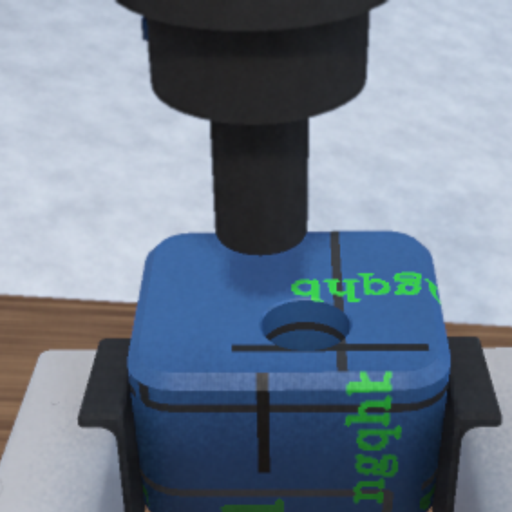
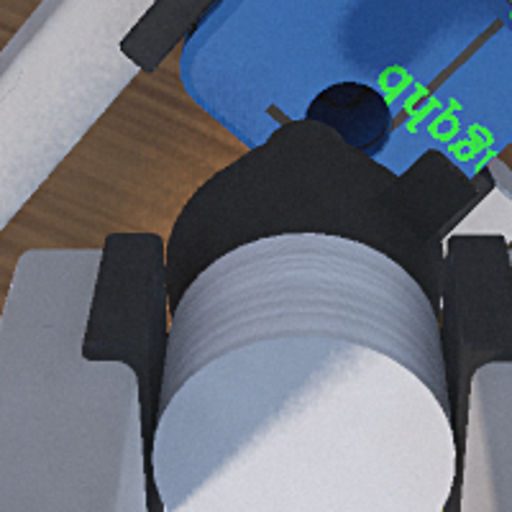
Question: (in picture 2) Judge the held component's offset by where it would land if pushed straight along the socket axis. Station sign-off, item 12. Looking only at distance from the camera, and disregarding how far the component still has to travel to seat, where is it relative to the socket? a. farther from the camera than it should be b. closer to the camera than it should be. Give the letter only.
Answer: b

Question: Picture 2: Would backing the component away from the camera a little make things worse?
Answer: No

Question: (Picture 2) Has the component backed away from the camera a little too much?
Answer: No

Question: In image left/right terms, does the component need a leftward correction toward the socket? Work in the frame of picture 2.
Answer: No
